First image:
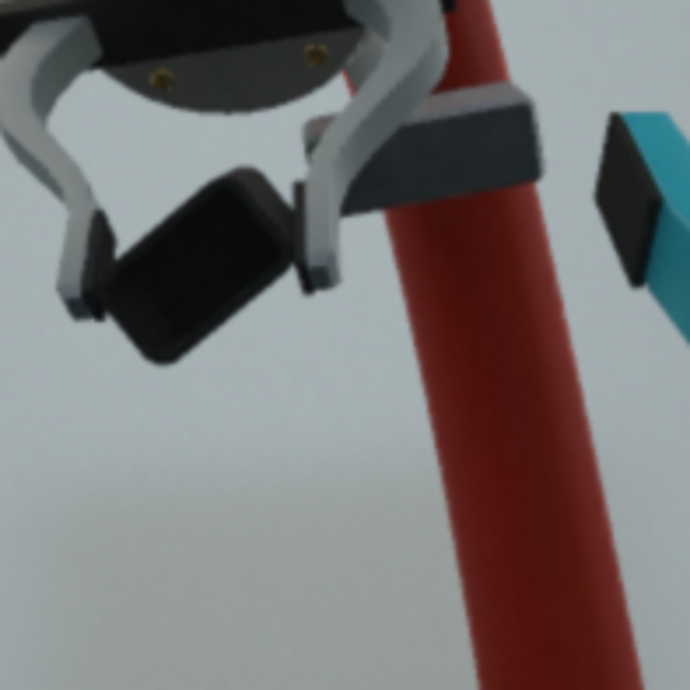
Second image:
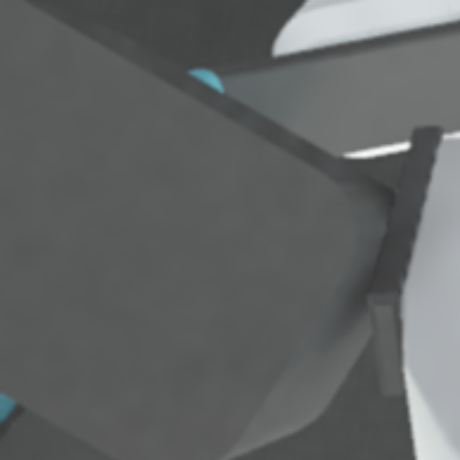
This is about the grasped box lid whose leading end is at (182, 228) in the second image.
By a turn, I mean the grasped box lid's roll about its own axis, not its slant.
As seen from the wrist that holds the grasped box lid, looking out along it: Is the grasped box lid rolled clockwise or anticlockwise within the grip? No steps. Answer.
clockwise
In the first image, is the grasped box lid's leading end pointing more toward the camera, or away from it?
toward
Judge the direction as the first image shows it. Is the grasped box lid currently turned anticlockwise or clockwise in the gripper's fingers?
anticlockwise
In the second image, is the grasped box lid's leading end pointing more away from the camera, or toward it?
away
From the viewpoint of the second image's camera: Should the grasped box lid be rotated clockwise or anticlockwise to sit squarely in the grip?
anticlockwise
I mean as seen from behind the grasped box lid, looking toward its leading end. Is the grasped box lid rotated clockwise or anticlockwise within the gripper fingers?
clockwise
